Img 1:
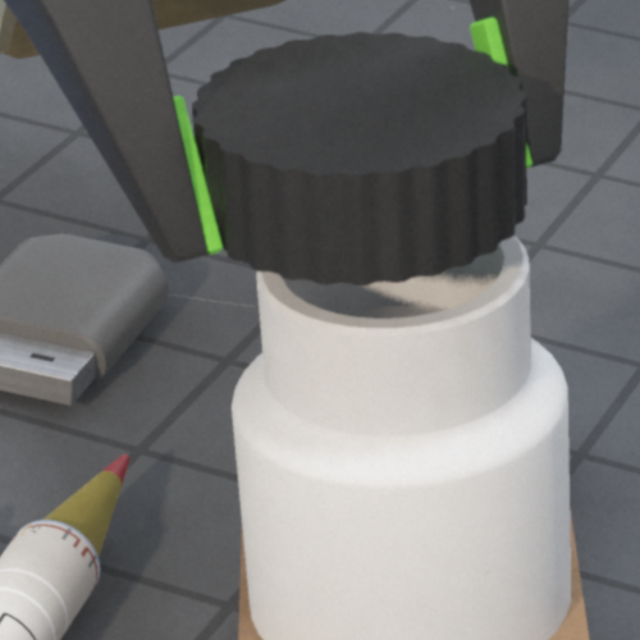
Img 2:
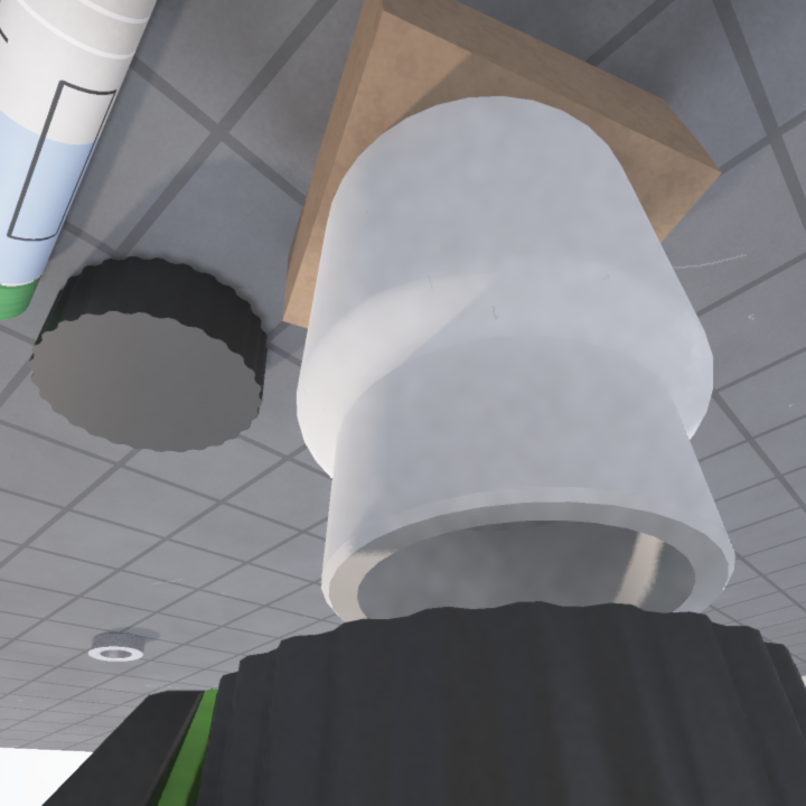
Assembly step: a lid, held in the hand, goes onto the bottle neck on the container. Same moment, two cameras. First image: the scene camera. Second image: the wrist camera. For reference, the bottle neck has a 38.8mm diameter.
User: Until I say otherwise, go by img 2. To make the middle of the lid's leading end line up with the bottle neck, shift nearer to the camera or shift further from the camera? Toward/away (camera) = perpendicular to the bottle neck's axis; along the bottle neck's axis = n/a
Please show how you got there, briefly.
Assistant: Img 2: leading end at [493, 706], bottle neck at [520, 601]
Img 1: leading end at [363, 206], bottle neck at [392, 262]
Let g be the gap along the axis, d the offset away from img 2's camera, and s the offset to the right in img 2
s ≈ -3.4 mm
In img 2 it looks 8.2 mm out along the axis: 0.93 g + 0.36 d + 0.01 s = 8.2
In img 1 it looks 8.0 mm out along the axis: 0.88 g - 0.41 d + 0.26 s = 8.0
Solving: g = 9.4 mm, d = -1.5 mm
Answer: Further
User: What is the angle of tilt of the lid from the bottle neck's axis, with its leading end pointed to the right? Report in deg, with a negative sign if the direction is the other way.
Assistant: -1
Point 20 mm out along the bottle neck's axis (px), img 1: [385, 135]
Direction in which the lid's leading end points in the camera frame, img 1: [0.03, 0.84, 0.53]
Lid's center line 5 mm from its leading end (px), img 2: [500, 775]
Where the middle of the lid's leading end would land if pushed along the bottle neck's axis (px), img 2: [484, 597]
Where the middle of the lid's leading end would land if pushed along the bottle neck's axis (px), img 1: [366, 265]
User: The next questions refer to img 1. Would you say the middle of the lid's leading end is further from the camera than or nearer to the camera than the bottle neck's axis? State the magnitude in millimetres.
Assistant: Nearer, 0.6 mm
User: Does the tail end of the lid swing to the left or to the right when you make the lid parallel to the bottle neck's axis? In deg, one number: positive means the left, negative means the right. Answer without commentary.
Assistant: 1
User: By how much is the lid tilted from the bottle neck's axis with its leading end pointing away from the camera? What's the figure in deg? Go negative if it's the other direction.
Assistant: 0
